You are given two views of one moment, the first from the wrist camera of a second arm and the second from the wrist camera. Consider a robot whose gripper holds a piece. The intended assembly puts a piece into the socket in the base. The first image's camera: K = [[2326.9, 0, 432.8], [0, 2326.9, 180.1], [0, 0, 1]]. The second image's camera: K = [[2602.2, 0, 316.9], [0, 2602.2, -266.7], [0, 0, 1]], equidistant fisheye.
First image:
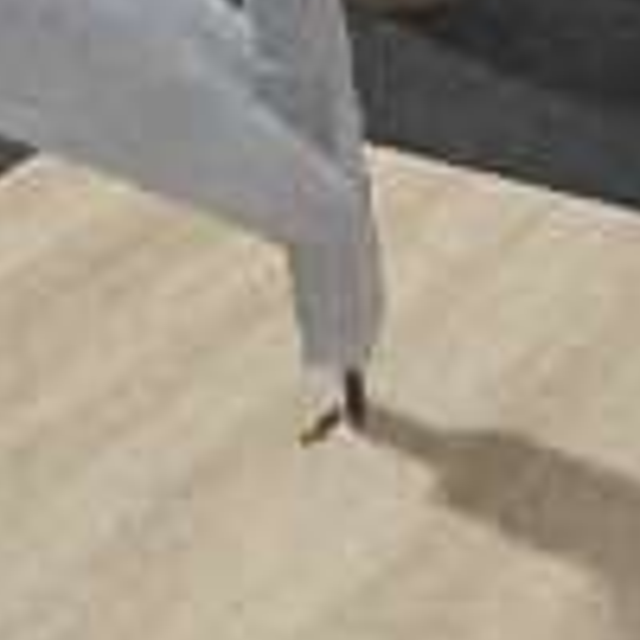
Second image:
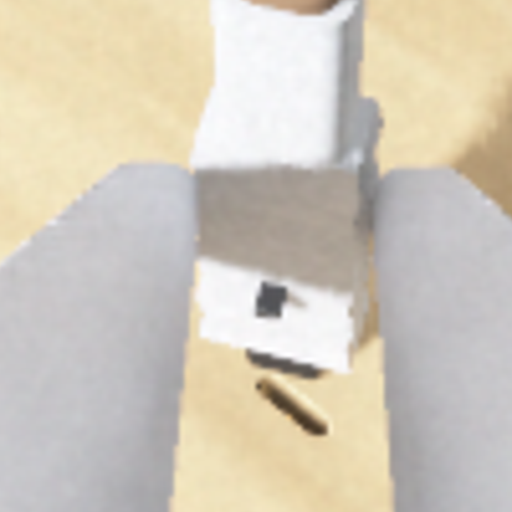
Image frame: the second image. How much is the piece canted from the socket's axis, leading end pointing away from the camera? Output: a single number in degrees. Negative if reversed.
3
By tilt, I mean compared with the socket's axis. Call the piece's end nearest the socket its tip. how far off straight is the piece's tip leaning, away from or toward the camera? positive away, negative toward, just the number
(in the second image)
+3°
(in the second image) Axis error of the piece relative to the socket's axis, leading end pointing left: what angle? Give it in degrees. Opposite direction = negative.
-1
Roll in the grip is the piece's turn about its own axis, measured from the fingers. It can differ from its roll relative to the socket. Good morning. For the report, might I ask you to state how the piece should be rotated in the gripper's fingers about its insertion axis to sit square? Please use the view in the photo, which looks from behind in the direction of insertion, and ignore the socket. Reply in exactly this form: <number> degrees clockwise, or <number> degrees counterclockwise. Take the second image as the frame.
14 degrees counterclockwise
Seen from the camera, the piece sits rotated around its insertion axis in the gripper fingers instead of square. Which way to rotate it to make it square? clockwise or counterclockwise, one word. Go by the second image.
counterclockwise
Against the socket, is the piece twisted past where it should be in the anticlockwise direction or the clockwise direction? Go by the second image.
anticlockwise
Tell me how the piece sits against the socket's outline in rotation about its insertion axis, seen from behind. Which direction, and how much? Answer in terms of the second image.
Counterclockwise, 28 degrees
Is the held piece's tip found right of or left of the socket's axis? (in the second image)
left
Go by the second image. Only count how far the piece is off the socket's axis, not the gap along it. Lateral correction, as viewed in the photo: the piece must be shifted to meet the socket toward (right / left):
Right
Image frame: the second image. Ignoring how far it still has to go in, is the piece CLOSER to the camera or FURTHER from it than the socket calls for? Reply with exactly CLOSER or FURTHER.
FURTHER
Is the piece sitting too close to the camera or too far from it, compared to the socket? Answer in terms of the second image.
Too far
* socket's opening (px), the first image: [326, 424]
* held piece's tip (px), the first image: [358, 412]
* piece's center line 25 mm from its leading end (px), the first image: [305, 78]
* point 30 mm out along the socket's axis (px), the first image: [285, 17]
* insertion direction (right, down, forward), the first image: [0.06, 0.88, 0.47]
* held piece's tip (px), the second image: [283, 368]
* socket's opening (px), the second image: [294, 404]
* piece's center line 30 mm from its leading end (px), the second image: [288, 91]
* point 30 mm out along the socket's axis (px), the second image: [319, 105]
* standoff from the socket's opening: 0.2 mm
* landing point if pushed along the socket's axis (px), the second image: [283, 369]
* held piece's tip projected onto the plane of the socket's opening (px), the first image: [358, 415]
